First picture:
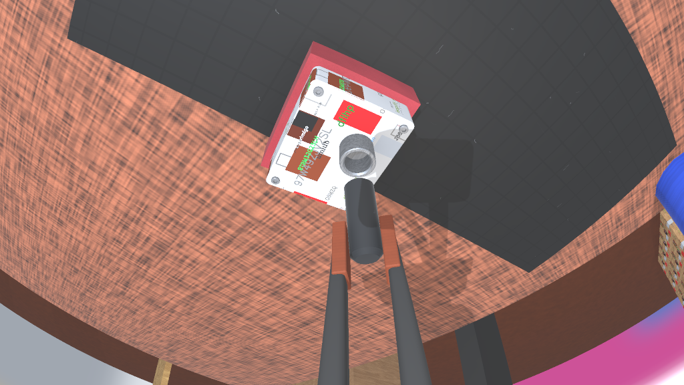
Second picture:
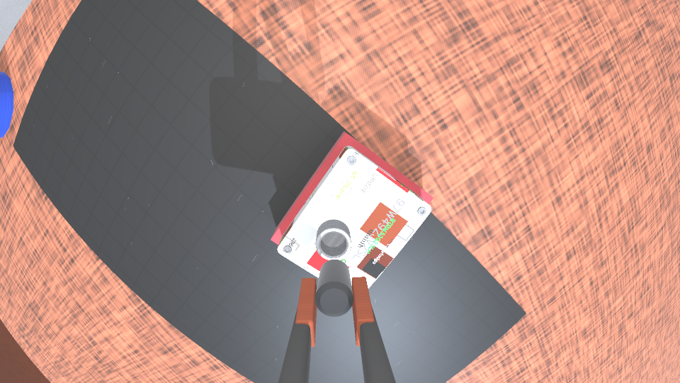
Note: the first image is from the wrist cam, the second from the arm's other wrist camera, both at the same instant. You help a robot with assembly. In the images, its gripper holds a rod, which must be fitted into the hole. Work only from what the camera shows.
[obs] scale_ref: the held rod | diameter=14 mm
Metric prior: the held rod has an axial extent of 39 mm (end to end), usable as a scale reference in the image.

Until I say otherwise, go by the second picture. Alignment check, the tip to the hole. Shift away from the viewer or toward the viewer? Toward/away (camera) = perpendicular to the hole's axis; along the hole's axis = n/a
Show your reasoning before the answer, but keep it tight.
The second picture: tip at (334, 272), hole at (333, 245)
The first picture: tip at (358, 184), hole at (357, 163)
Let g be the gap along the axis, d the offset away from the second picture's camera, and s the offset to the right in the second picture
s ≈ 0.2 mm
In the second picture it looks 13.2 mm out along the axis: 0.39 g + 0.92 d = 13.2
In the first picture it looks 9.7 mm out along the axis: 0.6 g - 0.8 d + 0.06 s = 9.7
Solving: g = 22.5 mm, d = 4.8 mm
=> Toward
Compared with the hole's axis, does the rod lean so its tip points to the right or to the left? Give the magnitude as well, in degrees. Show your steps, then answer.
Tip at (334, 272)
30 mm back along its center line: (334, 293)
If it were straight, that would be at (335, 307)
The difference has a component of 0.9 px to the left
At about 2.58 px/mm, that's 0.9 / 2.58 = 0.3 mm
Its tail end leans asin(0.3 / 30) = 1° that way, so its tip points to the right
=> 1 degree right
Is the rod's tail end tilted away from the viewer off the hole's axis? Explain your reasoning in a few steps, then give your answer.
Tip at (334, 272)
30 mm back along its center line: (334, 293)
If it were straight, that would be at (335, 307)
The difference has a component of 13.5 px toward the viewer
At about 2.12 px/mm, that's 13.5 / 2.12 = 6.4 mm
Its tail end leans asin(6.4 / 30) = 12° that way, so its tip points away from the viewer
=> No
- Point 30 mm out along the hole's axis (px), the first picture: (361, 202)
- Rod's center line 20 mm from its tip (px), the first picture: (362, 220)
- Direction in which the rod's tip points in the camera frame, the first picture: [-0.06, -0.80, 0.60]
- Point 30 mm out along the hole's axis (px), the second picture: (334, 270)
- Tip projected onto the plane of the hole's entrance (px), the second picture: (334, 253)
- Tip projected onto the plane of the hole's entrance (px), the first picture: (356, 156)
